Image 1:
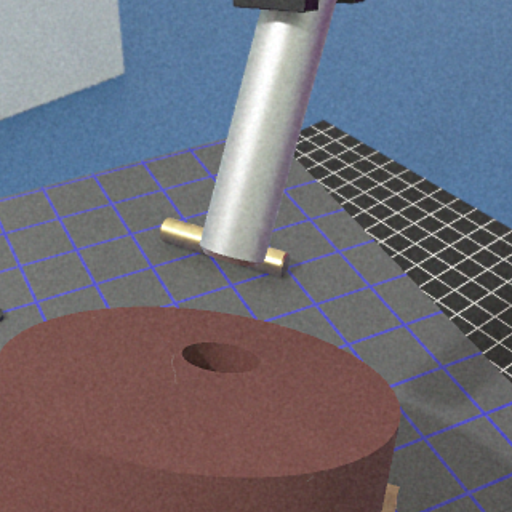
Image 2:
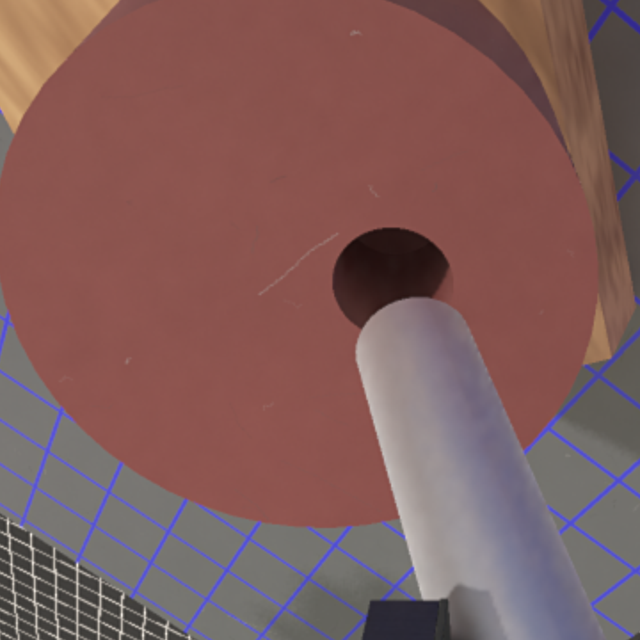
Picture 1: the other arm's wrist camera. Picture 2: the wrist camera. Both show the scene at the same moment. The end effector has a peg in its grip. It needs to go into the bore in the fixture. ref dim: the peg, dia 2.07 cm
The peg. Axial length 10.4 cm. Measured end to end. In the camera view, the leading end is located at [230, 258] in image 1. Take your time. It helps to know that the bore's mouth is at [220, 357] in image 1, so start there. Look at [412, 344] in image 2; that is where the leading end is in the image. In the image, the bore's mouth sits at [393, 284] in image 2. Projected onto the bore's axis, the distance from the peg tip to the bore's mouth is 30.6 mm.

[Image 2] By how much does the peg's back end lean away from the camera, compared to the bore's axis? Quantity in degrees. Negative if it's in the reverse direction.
3

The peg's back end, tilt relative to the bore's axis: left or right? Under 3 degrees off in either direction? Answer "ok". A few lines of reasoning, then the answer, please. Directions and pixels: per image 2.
Leading end at [412, 344]
50 mm back along its center line: [477, 526]
If it were straight, that would be at [416, 517]
The difference has a component of 61.6 px right
At about 7.07 px/mm, that's 61.6 / 7.07 = 8.7 mm
Its back end leans asin(8.7 / 50) = 10° that way, so its leading end points left
Answer: Right

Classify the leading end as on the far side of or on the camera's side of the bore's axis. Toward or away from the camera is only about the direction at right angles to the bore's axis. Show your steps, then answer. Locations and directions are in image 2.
Image 2: leading end at [412, 344], bore at [393, 284]
Image 1: leading end at [230, 258], bore at [220, 357]
Let g be the gap along the axis, d the offset away from image 2's camera, and s the offset to the right in image 2
s ≈ 3.5 mm
In image 2 it looks 10.2 mm out along the axis: 0.43 g + 0.9 d - 0.02 s = 10.2
In image 1 it looks 30.2 mm out along the axis: 0.93 g - 0.2 d + 0.32 s = 30.2
Solving: g = 30.6 mm, d = -3.2 mm
Answer: Camera's side
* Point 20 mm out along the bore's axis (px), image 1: [228, 296]
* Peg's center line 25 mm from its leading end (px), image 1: [251, 179]
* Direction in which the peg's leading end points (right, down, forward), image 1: [-0.25, 0.95, 0.18]
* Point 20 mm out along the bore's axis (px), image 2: [392, 332]
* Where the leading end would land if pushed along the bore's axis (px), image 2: [410, 269]
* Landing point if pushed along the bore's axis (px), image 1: [218, 351]

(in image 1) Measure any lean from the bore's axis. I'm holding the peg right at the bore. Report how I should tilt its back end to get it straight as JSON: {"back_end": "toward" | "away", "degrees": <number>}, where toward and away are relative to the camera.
{"back_end": "toward", "degrees": 7}

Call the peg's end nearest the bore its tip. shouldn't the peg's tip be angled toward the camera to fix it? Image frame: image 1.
no
